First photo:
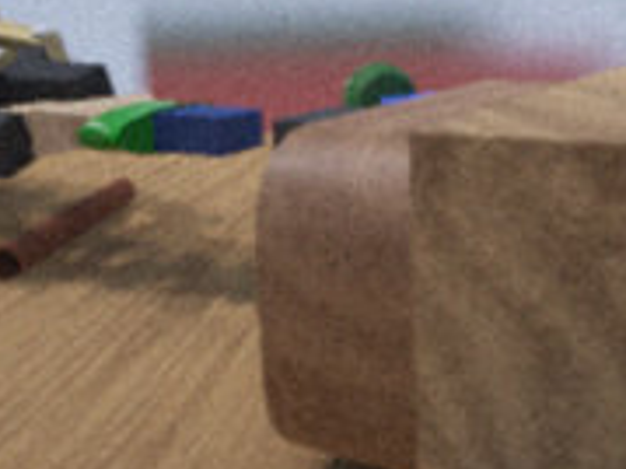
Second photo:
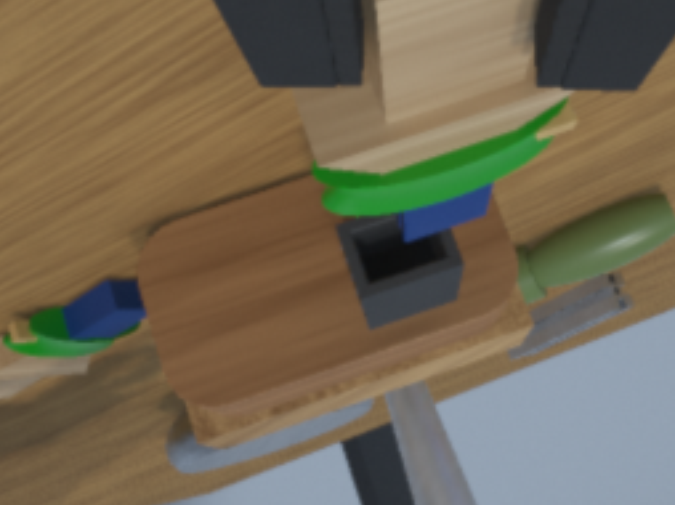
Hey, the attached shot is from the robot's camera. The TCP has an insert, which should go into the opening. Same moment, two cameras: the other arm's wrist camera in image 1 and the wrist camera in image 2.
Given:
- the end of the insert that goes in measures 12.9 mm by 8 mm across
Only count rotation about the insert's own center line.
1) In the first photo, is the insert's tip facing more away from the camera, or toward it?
Toward
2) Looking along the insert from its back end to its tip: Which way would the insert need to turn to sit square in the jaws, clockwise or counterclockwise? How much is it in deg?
Clockwise, 20 degrees
